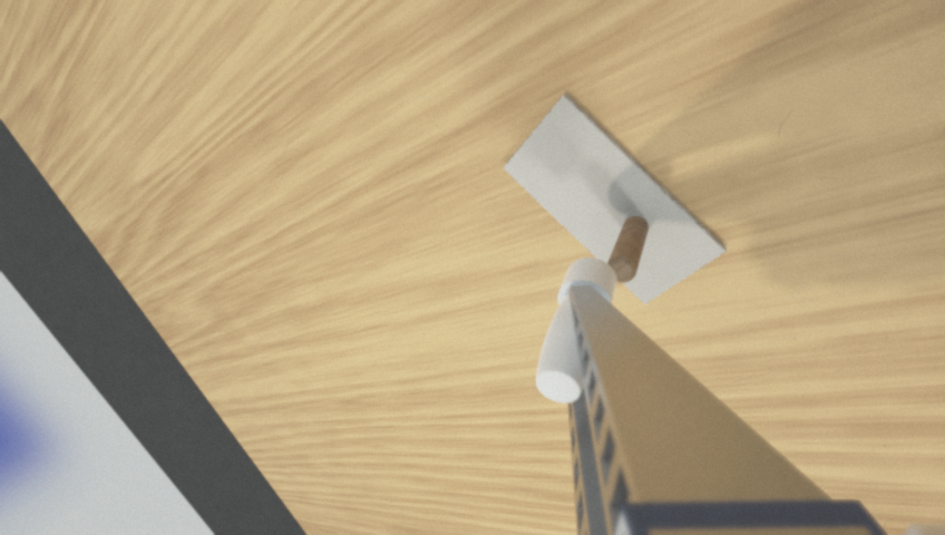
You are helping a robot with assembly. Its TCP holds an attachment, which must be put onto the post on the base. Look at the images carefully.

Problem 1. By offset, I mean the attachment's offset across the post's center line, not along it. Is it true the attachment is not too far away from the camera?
No

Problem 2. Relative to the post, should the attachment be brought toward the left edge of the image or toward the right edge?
It should be brought toward the right edge.

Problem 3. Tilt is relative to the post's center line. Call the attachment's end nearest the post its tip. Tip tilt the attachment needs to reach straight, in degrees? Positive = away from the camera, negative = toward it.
+5°

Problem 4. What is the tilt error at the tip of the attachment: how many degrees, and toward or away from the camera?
5° toward the camera

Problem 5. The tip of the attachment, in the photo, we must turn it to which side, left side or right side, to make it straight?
right

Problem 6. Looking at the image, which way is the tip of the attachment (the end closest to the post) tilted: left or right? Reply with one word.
left
